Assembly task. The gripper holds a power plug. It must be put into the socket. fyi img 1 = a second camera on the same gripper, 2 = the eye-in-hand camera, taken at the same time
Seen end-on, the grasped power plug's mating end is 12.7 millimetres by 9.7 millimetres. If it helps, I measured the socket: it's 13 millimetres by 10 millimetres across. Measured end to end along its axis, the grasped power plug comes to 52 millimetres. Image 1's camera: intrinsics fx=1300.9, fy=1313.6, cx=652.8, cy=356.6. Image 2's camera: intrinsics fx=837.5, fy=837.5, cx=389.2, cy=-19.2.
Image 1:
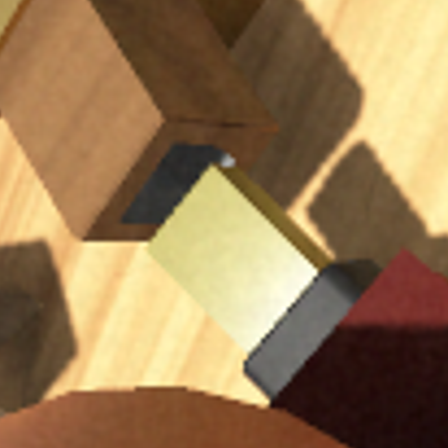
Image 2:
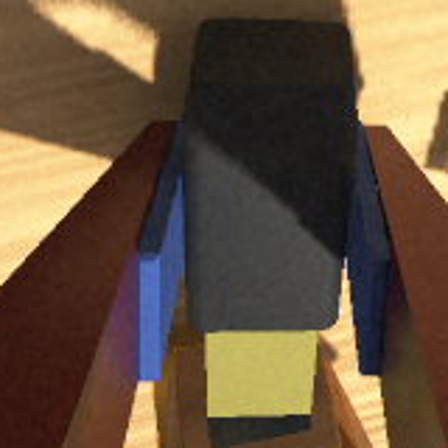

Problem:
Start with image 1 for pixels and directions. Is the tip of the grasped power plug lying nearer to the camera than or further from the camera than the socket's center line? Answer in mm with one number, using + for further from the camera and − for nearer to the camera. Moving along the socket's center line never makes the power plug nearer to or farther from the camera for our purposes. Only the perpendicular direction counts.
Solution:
1.2

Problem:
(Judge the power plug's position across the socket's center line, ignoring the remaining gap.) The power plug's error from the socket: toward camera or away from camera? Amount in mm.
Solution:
Away from camera, 1.2 mm.

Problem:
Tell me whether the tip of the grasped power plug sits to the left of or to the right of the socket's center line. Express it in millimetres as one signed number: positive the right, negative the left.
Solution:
0.5

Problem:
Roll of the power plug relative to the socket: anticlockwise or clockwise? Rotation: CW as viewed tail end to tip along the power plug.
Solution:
clockwise

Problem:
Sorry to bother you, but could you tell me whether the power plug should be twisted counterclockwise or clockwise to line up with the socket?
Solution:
Counterclockwise

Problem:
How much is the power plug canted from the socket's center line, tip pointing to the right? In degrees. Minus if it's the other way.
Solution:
-12

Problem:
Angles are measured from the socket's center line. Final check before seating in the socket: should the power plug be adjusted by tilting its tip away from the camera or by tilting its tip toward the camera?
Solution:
It should be adjusted by tilting its tip 10° away from the camera.

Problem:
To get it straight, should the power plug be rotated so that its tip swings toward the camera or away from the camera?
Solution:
Away from the camera

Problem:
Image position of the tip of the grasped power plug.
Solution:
[199, 205]

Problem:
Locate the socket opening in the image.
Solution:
[181, 185]

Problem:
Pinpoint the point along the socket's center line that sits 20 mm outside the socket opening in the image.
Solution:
[266, 320]

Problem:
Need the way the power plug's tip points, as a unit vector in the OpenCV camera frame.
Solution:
[-0.72, -0.70, 0.05]

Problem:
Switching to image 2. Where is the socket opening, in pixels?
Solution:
[256, 399]

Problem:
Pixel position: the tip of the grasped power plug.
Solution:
[260, 381]

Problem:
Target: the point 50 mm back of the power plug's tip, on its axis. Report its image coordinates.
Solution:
[273, 67]

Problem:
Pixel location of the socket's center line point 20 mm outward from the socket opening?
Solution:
[277, 335]

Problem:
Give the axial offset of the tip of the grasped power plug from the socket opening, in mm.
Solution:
2.8 mm

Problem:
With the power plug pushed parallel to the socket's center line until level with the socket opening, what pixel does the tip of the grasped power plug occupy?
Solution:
[258, 389]

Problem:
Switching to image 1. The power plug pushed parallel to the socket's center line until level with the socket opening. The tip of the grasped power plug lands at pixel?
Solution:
[188, 188]

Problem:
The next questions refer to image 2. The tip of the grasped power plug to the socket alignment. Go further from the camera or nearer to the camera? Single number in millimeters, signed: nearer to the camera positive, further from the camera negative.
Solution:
1.2
